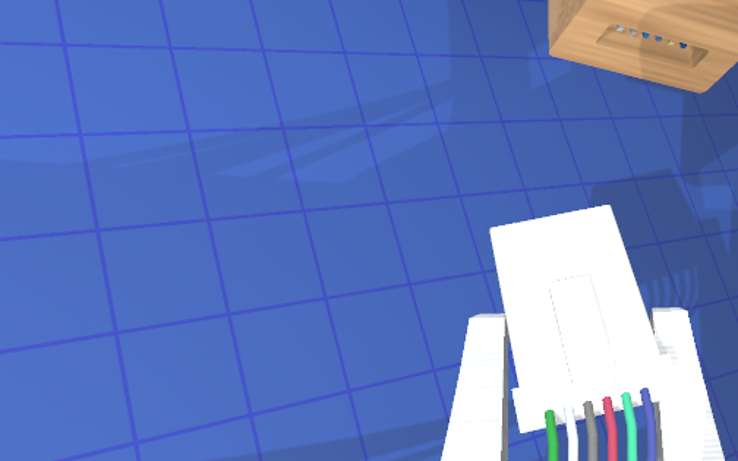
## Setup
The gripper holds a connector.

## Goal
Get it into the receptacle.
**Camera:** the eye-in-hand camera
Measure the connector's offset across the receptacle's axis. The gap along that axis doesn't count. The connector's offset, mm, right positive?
-14 mm
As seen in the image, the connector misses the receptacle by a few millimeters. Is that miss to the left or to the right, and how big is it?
To the left, 14 mm
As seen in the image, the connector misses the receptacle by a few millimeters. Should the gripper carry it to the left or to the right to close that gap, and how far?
To the right, 14 mm
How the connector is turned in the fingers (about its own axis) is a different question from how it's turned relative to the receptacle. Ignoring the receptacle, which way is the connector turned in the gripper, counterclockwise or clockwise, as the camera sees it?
It's turned counterclockwise in the gripper.
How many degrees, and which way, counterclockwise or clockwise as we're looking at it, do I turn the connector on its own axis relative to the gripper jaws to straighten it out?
3 degrees clockwise
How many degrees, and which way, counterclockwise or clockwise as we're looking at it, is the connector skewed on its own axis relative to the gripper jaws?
3 degrees counterclockwise
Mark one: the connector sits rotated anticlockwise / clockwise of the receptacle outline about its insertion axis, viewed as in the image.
anticlockwise
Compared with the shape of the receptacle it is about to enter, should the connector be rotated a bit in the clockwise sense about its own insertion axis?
Yes
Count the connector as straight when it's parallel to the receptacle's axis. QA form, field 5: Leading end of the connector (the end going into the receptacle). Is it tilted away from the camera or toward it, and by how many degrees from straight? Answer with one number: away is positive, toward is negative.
20°
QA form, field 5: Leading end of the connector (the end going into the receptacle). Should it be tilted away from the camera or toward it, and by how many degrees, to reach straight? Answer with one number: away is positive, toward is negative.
-20°
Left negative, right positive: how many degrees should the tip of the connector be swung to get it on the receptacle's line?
11°
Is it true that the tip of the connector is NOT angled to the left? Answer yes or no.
no
